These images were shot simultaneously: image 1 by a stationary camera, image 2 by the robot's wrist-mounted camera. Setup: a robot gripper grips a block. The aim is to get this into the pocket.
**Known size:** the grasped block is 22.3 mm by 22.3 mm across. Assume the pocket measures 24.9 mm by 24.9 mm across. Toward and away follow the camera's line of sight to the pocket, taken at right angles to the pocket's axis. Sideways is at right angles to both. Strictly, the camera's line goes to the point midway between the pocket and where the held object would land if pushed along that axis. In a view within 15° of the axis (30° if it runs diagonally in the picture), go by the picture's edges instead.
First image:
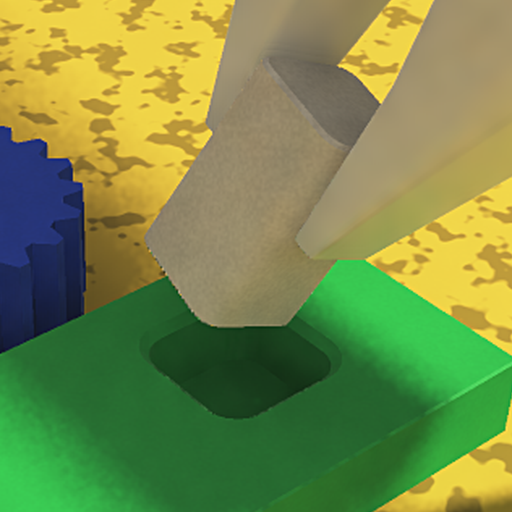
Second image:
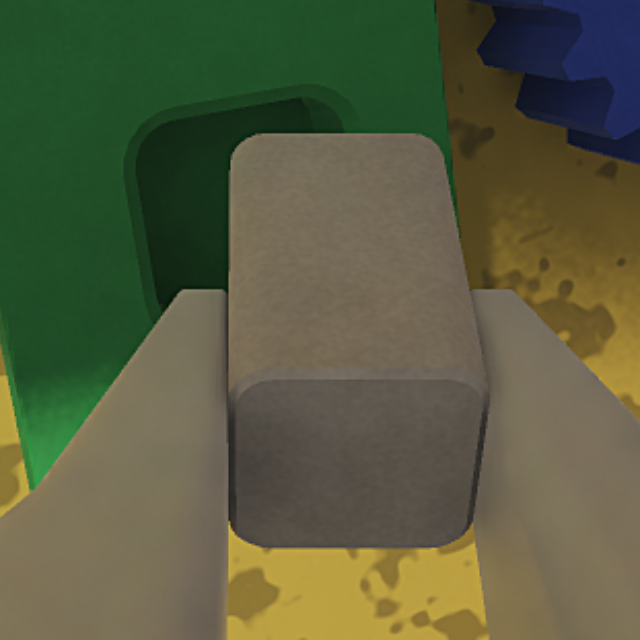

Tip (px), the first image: (215, 281)
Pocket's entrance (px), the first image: (239, 351)
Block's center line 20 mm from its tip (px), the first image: (279, 192)
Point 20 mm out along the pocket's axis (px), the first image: (245, 255)
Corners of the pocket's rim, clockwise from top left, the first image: (136, 343), (246, 288), (345, 359), (232, 420)
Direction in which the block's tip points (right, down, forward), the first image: [-0.47, 0.69, 0.56]
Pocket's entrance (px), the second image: (254, 217)
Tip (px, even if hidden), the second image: (334, 217)
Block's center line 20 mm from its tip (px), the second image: (344, 336)
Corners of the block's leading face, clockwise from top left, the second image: (236, 135), (439, 135), (423, 293), (237, 293)
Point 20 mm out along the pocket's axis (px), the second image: (305, 251)
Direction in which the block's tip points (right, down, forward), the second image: [0.00, -0.63, 0.77]
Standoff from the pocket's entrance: 11.9 mm
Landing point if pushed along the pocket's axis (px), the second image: (302, 199)
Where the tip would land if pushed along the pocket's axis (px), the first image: (213, 336)
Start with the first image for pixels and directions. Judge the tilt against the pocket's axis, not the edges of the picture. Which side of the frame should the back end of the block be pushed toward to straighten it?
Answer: Left
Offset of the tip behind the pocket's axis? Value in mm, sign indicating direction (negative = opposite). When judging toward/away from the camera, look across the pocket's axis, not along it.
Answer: 3.6
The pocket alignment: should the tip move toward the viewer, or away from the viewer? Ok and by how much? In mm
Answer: 3.6 mm toward
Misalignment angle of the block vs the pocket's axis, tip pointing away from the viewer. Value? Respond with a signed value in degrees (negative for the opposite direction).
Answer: -3
